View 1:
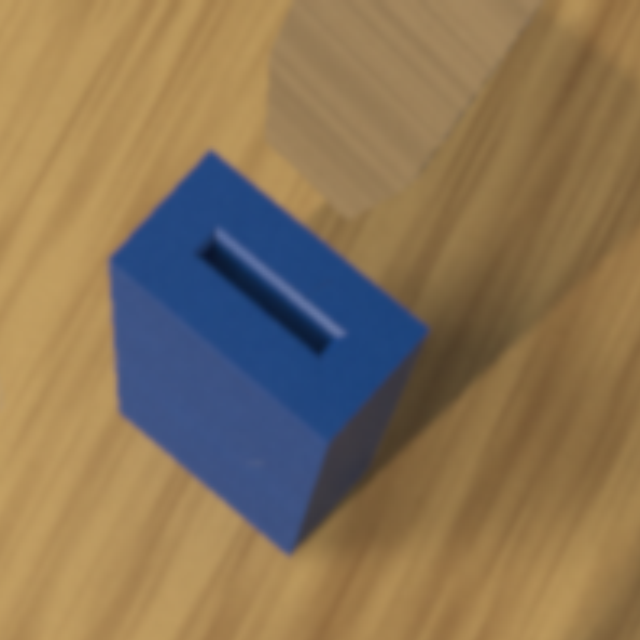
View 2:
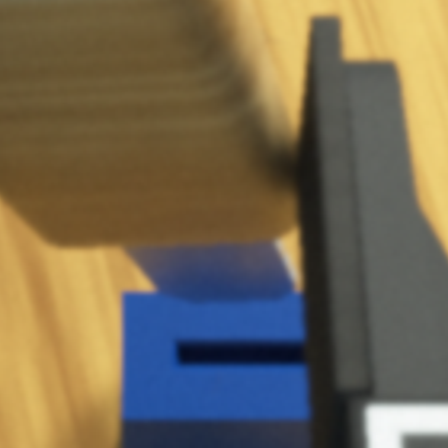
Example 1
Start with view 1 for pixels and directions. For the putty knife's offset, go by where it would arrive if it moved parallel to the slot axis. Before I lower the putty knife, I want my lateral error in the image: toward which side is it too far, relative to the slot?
The right.
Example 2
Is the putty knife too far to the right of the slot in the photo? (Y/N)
Y
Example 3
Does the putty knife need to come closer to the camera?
No.
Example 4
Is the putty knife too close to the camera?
Yes.
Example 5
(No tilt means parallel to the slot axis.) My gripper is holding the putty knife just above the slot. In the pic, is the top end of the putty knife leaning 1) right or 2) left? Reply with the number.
1
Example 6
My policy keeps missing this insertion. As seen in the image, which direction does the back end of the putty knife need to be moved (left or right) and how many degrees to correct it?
Left, 11 degrees
